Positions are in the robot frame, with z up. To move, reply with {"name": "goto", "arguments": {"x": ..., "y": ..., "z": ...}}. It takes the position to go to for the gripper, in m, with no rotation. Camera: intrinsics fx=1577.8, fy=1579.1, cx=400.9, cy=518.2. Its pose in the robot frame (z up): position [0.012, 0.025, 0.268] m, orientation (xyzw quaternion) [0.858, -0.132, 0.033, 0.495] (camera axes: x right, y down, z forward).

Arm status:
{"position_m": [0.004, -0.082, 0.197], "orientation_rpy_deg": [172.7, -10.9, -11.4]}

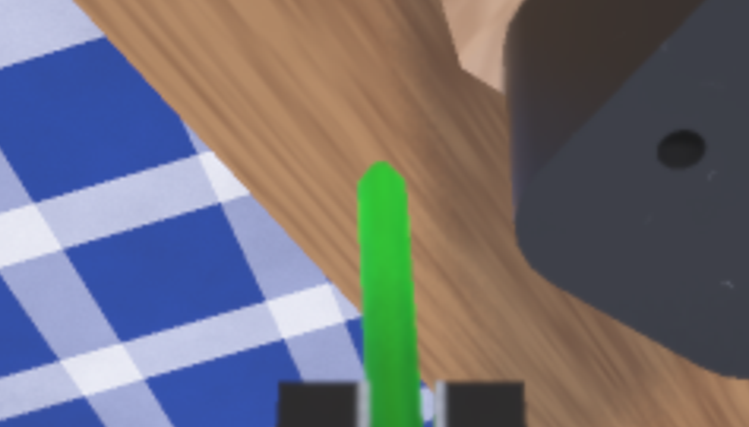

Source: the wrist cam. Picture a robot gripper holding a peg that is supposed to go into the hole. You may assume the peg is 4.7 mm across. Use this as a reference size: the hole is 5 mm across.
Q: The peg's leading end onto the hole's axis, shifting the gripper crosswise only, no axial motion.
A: {"name": "goto", "arguments": {"x": 0.033, "y": -0.092, "z": 0.203}}
